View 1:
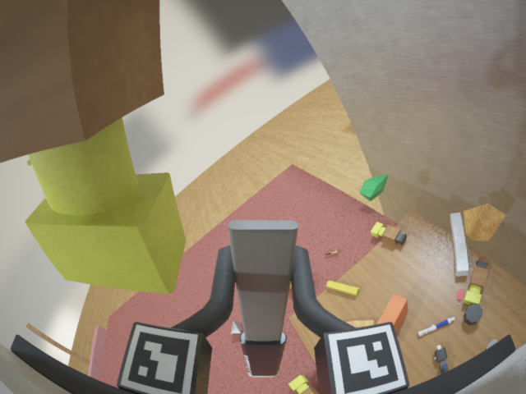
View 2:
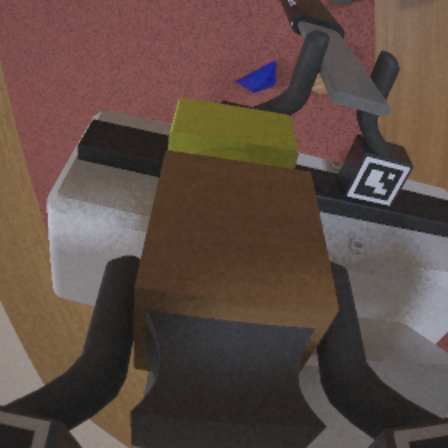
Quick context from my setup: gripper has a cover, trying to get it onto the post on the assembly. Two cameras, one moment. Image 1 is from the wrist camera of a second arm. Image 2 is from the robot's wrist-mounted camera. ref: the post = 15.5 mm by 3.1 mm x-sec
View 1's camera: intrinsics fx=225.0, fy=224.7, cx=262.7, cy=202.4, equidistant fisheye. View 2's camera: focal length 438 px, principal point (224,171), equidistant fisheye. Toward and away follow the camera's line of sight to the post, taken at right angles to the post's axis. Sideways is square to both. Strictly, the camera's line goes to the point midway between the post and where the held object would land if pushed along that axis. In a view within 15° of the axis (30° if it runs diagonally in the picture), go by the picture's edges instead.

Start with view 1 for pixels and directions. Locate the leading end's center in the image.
(121,260)
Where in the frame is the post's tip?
(263,224)
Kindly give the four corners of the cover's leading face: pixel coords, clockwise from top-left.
(88,235), (187,238), (174,295), (63,280)
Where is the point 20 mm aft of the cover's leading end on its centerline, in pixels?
(78,168)
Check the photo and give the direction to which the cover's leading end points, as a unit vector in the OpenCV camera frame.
[-0.02, 0.81, 0.58]
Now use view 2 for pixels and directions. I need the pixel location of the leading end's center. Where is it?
(230,130)
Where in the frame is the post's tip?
(361,104)
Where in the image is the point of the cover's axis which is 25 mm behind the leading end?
(229,200)
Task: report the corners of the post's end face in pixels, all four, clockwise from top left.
(333,89), (392,106), (387,118), (328,101)
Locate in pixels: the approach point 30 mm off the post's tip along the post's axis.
(400,178)
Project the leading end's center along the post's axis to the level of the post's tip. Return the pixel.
(231,127)
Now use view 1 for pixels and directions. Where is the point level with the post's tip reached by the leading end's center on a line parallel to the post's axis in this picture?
(124,266)
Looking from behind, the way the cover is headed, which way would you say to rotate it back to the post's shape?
Clockwise.
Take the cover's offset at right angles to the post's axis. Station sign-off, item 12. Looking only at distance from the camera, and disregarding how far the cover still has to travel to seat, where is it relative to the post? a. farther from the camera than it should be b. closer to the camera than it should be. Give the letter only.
b
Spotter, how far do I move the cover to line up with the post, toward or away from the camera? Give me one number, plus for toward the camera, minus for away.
-1.6 mm
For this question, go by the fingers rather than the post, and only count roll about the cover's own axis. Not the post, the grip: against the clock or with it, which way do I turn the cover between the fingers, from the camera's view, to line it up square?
against
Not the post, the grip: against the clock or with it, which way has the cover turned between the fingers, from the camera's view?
with
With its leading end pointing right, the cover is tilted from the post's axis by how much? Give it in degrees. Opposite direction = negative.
0
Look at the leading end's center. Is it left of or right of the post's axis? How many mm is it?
30.7 mm left
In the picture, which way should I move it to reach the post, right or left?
right
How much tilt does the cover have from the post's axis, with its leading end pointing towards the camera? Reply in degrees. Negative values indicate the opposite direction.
-2
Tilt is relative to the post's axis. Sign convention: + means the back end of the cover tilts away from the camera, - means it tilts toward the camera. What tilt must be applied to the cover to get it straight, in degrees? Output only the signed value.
+2
